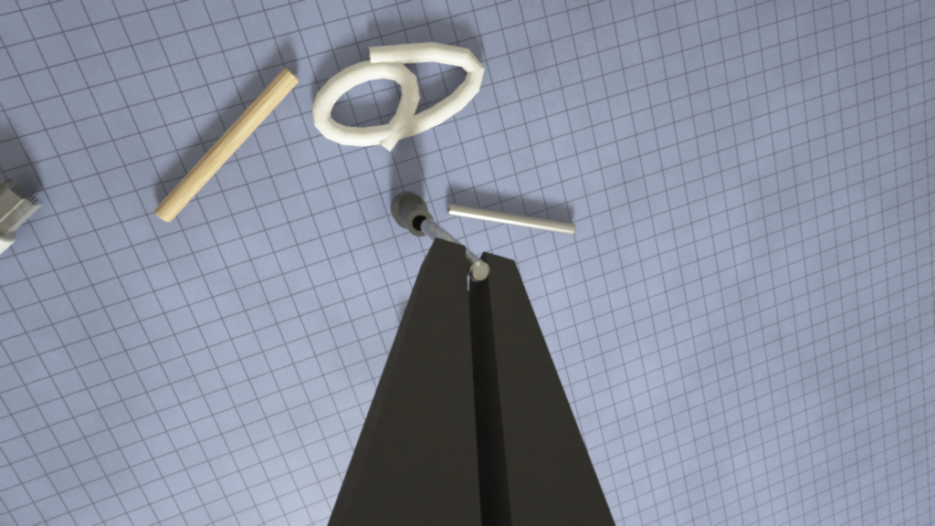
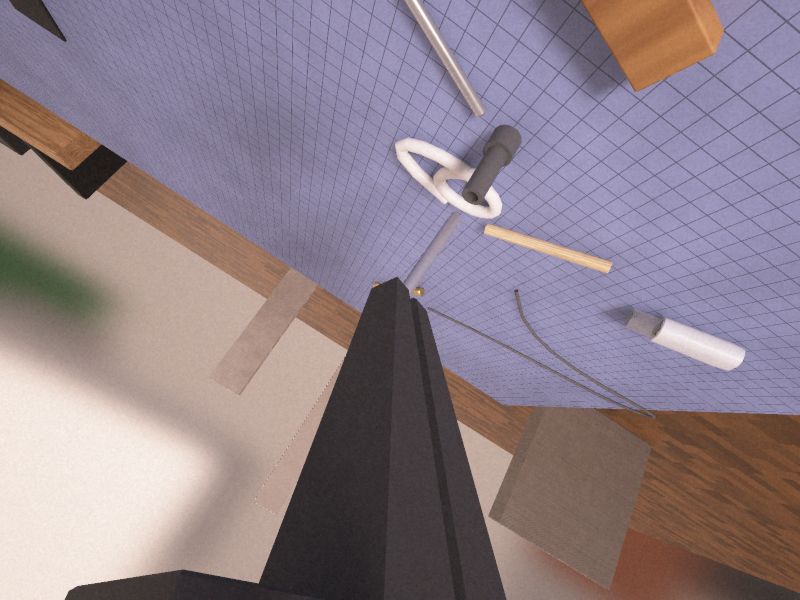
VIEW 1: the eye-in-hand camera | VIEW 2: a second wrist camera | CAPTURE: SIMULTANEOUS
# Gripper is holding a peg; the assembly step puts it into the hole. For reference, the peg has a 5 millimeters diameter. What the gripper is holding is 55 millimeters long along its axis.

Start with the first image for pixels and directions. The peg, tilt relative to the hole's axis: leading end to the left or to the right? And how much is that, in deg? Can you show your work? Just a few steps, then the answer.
Leading end at (428, 226)
50 mm back along its center line: (474, 267)
If it were straight, that would be at (461, 262)
The difference has a component of 12.8 px to the right
At about 4.17 px/mm, that's 12.8 / 4.17 = 3.1 mm
Its rear end leans asin(3.1 / 50) = 4° that way, so its leading end points to the left
Answer: 4° left
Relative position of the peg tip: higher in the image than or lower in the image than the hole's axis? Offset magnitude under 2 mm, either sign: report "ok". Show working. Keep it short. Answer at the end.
Leading end at (428, 226), hole at (420, 223)
Gap along the axis ≈ 11.2 mm
Pushed straight in, it lands at (423, 220)
Its miss has a component of 2.4 px toward the top of the picture
Scale that way ≈ 2.96 px/mm
Offset = 2.4 / 2.96 = 0.8 mm
Answer: ok
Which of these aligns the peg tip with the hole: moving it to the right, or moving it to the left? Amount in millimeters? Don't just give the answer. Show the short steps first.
Leading end at (428, 226), hole at (420, 223)
Gap along the axis ≈ 11.2 mm
Pushed straight in, it lands at (423, 220)
Its miss has a component of 2.8 px to the right
Scale that way ≈ 2.97 px/mm
Offset = 2.8 / 2.97 = 0.9 mm
Answer: 0.9 mm left
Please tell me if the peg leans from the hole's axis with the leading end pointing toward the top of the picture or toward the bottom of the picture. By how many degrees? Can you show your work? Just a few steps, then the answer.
Leading end at (428, 226)
50 mm back along its center line: (474, 267)
If it were straight, that would be at (461, 262)
The difference has a component of 5.7 px toward the bottom of the picture
At about 4.14 px/mm, that's 5.7 / 4.14 = 1.4 mm
Its rear end leans asin(1.4 / 50) = 2° that way, so its leading end points toward the top of the picture
Answer: 2° up
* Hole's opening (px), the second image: (471, 196)
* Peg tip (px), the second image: (457, 215)
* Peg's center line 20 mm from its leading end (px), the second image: (432, 251)
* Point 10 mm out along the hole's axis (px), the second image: (461, 214)
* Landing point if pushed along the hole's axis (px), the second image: (469, 195)
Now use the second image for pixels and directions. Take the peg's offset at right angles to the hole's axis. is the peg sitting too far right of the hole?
no
